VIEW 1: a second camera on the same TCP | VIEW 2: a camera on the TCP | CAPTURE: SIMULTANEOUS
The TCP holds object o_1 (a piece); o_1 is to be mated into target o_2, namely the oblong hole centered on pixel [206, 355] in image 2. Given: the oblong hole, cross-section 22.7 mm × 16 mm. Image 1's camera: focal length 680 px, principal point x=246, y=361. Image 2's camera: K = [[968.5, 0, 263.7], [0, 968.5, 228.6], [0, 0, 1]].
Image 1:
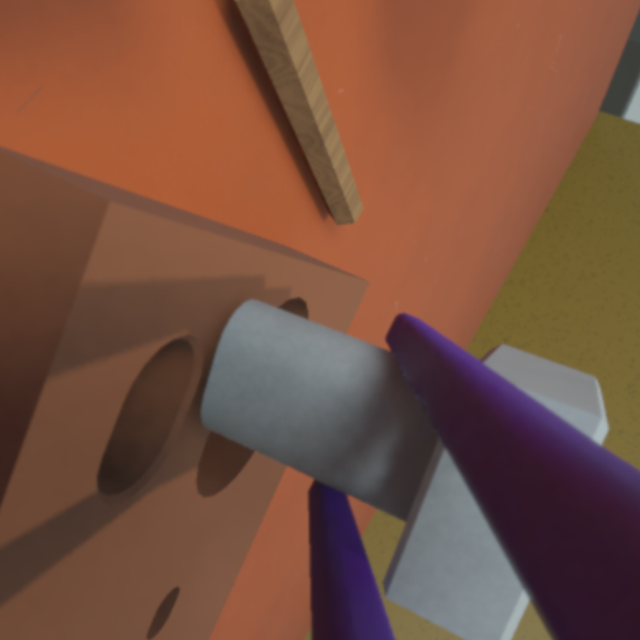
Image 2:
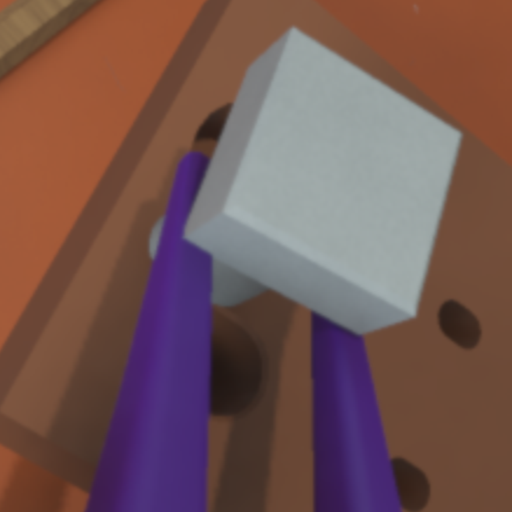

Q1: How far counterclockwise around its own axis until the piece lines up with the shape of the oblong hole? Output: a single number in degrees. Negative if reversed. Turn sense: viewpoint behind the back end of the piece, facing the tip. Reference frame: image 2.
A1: -5
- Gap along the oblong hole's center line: 2 mm

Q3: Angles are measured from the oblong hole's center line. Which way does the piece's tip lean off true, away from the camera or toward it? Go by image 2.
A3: Away

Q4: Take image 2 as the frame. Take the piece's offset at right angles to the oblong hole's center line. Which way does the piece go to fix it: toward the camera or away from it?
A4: Toward the camera, 5 mm.

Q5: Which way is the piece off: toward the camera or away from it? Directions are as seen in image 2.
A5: Away from the camera, 5 mm.
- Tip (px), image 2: x=205, y=257
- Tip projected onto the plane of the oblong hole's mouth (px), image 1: x=222, y=359
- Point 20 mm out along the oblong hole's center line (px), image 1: x=284, y=499
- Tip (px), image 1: x=232, y=365
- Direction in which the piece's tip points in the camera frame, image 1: [-0.86, -0.36, 0.37]
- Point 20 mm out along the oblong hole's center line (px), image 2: x=272, y=338

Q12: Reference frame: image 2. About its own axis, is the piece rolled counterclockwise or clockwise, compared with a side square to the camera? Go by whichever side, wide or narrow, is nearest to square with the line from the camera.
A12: Counterclockwise
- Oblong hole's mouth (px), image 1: x=152, y=421

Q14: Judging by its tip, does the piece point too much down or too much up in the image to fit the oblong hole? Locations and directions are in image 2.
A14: down

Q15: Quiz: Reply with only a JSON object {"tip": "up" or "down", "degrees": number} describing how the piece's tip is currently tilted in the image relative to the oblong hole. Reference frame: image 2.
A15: {"tip": "down", "degrees": 3}
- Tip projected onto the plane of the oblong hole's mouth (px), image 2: x=200, y=259
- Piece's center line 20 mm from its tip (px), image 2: x=261, y=223
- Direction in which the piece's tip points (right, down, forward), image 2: [-0.46, 0.27, 0.84]
